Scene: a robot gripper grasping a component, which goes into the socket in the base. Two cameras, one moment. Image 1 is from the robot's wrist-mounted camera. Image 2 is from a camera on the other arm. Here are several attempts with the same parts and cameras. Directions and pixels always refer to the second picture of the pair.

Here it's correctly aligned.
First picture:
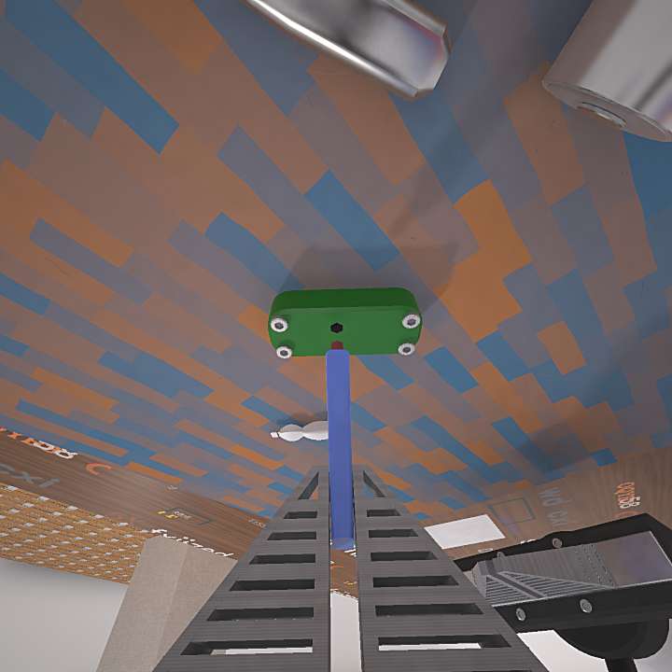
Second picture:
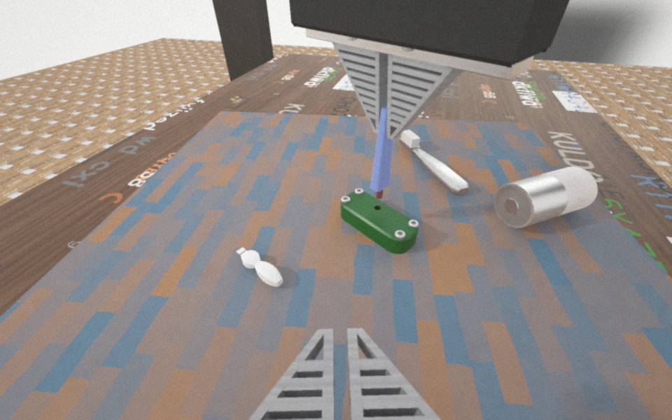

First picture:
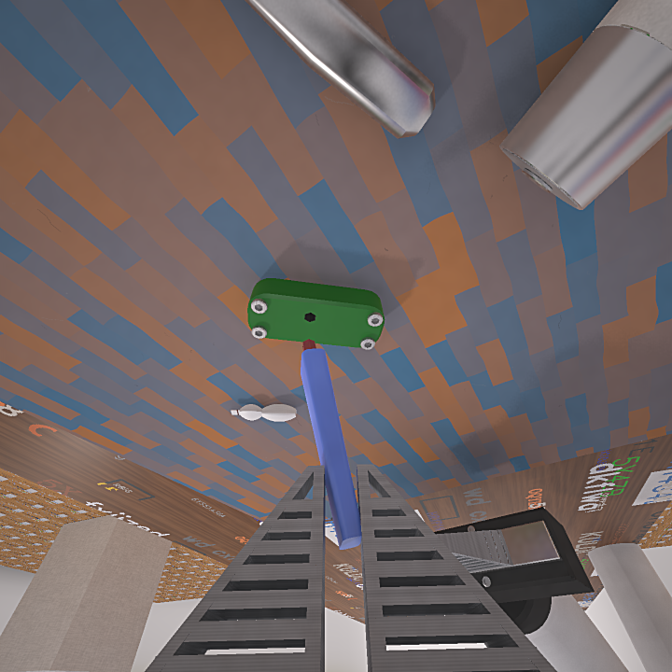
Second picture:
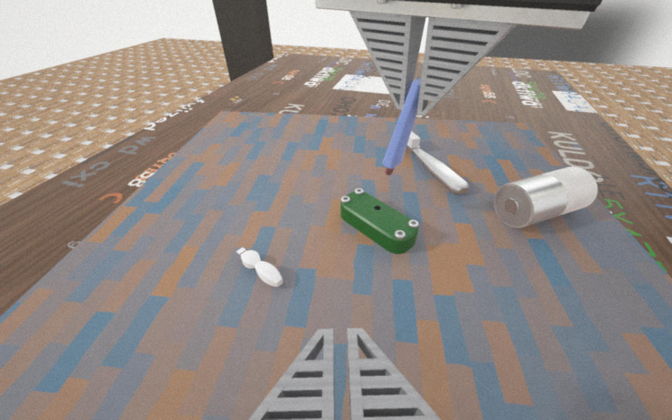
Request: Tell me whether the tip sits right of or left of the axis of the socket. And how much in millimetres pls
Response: 4.6 mm right

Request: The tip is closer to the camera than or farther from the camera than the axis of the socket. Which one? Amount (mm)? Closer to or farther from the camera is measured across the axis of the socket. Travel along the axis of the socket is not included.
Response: 6.8 mm farther

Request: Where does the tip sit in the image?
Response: [388, 173]

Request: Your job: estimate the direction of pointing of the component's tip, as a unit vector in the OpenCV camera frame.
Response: [-0.12, 0.66, 0.75]

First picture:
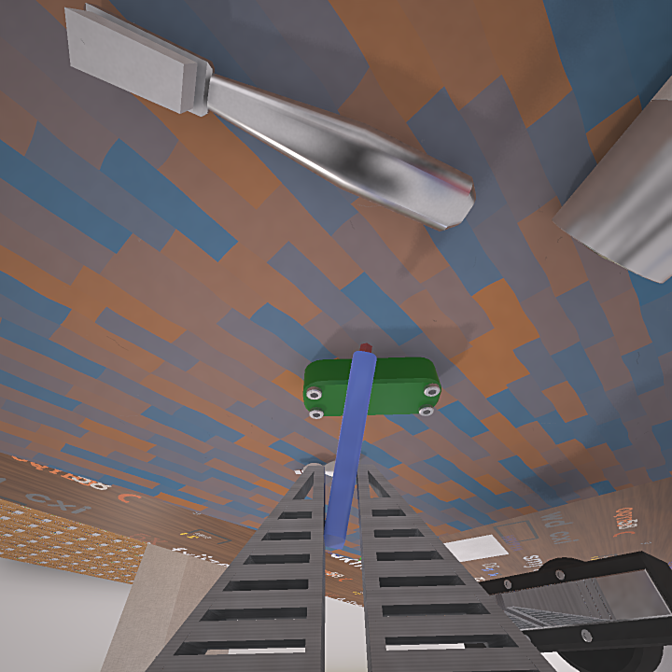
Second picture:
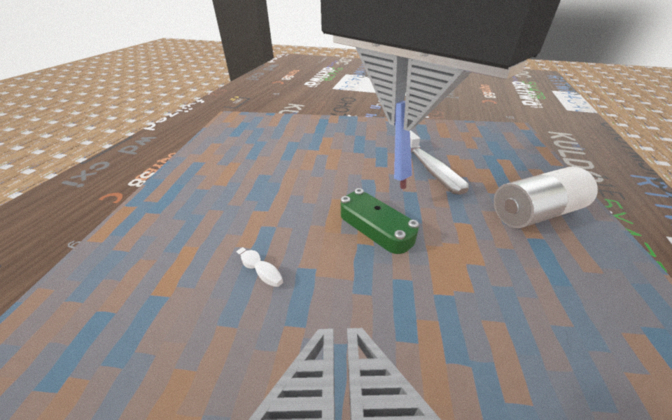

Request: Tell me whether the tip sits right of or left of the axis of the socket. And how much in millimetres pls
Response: 16.7 mm right

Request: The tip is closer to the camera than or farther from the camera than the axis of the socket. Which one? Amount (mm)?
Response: 26.4 mm farther

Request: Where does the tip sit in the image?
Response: [403, 187]

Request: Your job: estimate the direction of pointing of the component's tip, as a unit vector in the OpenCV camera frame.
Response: [0.13, 0.85, 0.51]
